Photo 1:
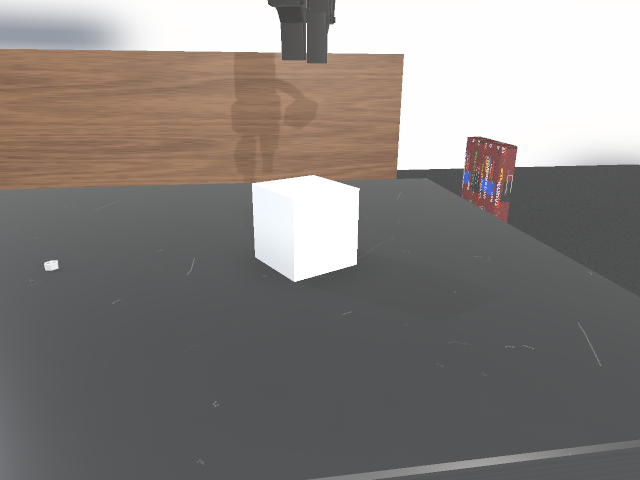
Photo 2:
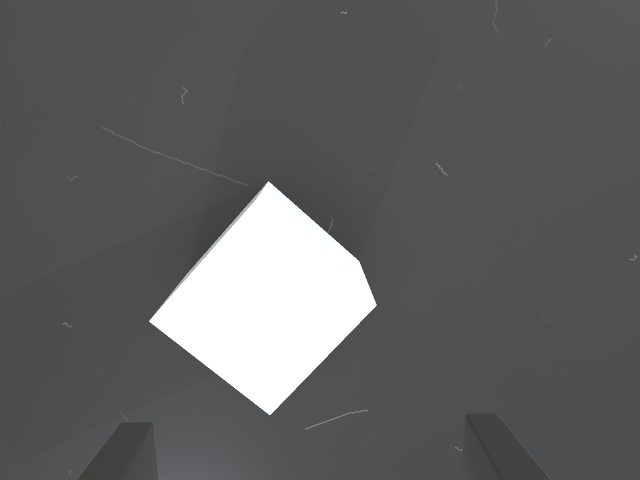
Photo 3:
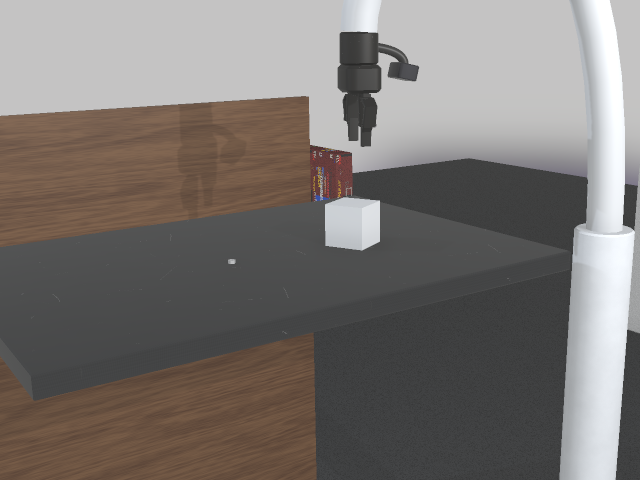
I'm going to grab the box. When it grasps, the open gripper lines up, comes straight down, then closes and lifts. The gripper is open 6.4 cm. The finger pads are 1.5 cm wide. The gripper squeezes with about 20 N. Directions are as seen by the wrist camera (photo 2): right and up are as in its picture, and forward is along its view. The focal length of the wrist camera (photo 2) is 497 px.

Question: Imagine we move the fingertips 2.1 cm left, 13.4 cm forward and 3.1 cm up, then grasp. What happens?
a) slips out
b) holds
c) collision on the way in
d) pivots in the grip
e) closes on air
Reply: c

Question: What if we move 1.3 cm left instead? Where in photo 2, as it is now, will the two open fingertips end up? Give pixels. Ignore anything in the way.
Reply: [91, 453] and [400, 445]

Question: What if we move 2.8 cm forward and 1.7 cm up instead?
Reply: [191, 344] and [433, 339]
